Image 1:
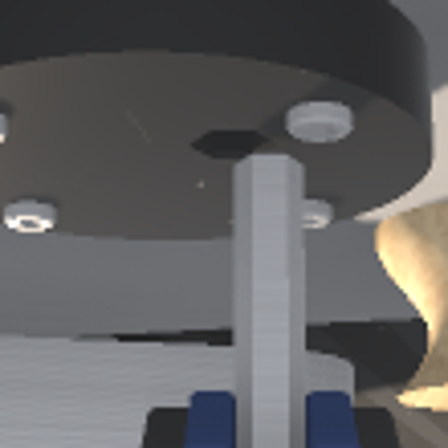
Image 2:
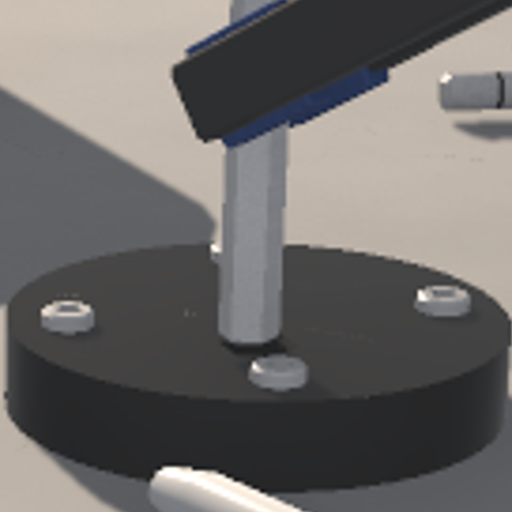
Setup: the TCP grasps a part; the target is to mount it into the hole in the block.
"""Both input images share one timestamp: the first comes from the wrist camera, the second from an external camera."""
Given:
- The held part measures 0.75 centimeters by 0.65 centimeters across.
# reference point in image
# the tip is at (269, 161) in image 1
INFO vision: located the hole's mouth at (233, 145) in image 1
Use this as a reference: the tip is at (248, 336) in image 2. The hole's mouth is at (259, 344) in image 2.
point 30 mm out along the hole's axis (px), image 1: (232, 412)
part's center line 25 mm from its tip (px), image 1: (269, 385)
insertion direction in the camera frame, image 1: [0.00, -0.99, 0.14]
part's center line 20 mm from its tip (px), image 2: (255, 180)
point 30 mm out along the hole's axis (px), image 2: (269, 110)
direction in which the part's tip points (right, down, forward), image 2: [0.02, 0.92, 0.40]
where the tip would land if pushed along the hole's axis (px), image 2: (247, 354)
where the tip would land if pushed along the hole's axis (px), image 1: (269, 141)
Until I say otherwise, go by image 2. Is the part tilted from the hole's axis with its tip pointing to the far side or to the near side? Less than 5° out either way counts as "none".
none
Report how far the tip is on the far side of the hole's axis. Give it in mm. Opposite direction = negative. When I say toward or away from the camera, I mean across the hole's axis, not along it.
-4
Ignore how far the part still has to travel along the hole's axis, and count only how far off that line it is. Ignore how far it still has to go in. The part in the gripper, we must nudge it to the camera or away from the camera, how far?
Away from the camera, 4 mm.
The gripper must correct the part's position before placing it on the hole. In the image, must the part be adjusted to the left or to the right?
To the right
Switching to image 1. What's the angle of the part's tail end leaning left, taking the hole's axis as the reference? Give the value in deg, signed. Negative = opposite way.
0
